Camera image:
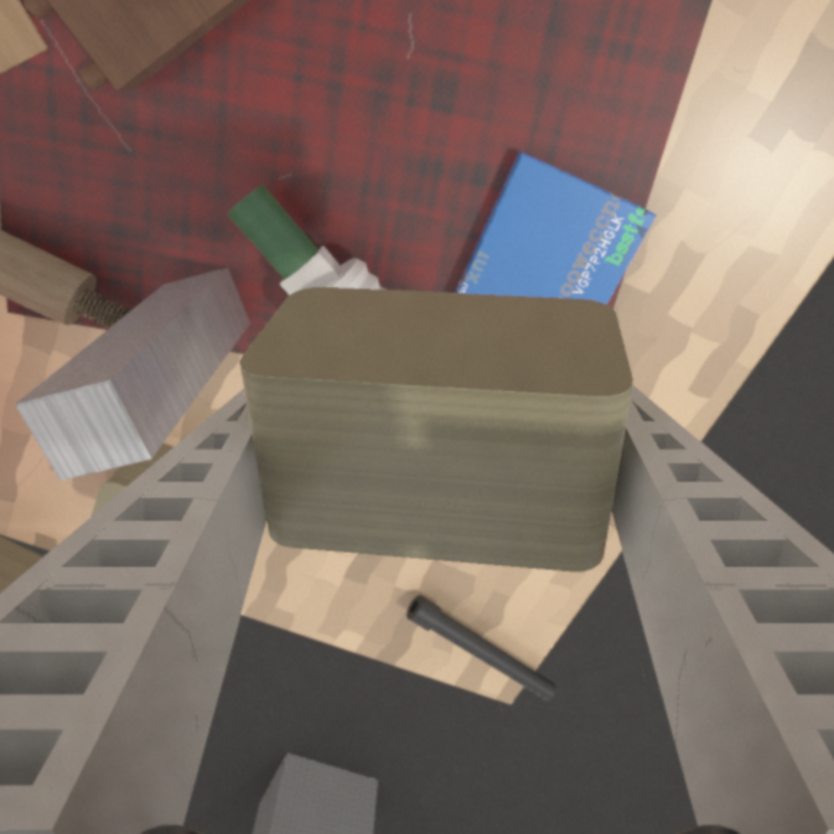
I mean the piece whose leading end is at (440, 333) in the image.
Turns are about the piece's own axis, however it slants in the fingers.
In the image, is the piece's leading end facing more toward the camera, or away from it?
Toward
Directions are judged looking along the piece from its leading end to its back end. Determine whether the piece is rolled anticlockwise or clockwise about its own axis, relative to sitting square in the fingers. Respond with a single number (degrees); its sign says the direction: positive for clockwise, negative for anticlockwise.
+7
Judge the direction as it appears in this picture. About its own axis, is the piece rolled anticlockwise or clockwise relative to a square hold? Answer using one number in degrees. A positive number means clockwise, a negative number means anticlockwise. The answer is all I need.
+7
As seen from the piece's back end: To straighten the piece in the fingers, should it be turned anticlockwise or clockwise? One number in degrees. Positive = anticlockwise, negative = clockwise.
-7
